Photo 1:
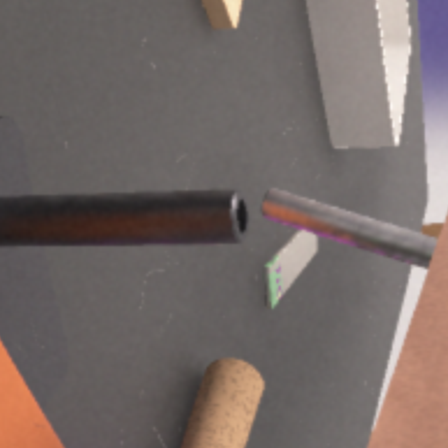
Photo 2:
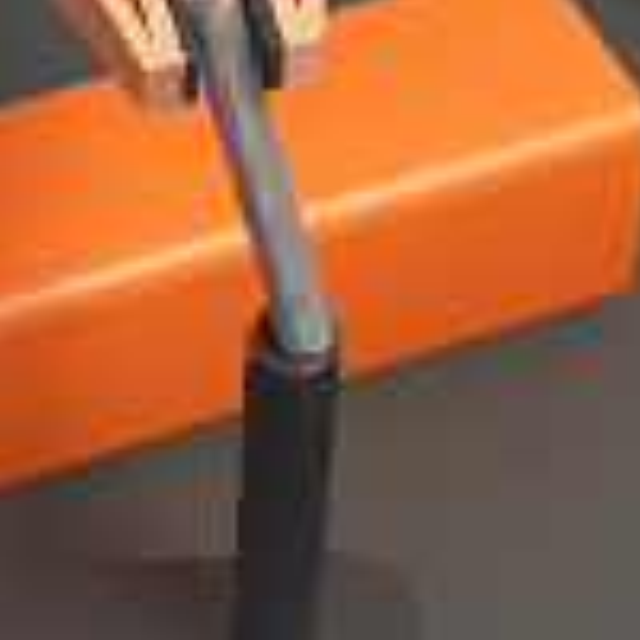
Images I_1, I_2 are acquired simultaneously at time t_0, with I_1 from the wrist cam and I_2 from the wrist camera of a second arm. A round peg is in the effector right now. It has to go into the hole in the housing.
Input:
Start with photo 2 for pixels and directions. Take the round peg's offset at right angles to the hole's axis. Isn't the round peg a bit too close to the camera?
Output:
Yes

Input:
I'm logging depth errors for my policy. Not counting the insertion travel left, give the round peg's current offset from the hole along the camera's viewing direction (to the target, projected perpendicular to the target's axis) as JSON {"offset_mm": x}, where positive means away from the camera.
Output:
{"offset_mm": -3.4}

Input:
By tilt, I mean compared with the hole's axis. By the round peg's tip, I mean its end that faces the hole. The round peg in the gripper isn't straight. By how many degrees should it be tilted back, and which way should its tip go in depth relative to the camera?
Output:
11°, tip away from the camera

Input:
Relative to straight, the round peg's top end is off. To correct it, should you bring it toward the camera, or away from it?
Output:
toward

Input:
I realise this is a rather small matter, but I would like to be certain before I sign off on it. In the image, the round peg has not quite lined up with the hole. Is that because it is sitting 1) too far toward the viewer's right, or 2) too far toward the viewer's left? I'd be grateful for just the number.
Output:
1

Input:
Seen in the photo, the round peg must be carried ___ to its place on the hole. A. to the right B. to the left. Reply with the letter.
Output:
B

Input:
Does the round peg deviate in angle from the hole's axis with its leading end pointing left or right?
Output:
Right

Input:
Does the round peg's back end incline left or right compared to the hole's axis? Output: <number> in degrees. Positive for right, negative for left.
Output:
-16

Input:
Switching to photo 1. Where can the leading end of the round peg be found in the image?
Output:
(266, 202)

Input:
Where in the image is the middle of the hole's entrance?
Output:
(242, 216)

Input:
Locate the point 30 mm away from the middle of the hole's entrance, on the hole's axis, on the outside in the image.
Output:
(447, 210)

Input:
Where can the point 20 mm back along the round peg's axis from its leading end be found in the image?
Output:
(391, 241)

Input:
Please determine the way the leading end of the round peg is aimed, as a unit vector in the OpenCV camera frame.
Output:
[-0.94, -0.27, 0.19]

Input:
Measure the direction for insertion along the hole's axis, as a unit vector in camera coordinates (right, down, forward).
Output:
[-1.00, 0.03, 0.07]

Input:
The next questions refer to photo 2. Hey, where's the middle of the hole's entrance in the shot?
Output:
(294, 333)

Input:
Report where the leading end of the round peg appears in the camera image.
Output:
(308, 342)

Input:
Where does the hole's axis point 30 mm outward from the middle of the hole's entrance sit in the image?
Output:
(310, 83)

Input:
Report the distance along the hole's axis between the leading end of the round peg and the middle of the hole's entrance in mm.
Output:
2.9 mm

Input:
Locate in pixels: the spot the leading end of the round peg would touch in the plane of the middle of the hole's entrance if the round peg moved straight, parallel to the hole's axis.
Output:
(307, 365)

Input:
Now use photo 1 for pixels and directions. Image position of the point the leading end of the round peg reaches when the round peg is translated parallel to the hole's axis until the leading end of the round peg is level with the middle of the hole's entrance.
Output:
(247, 202)
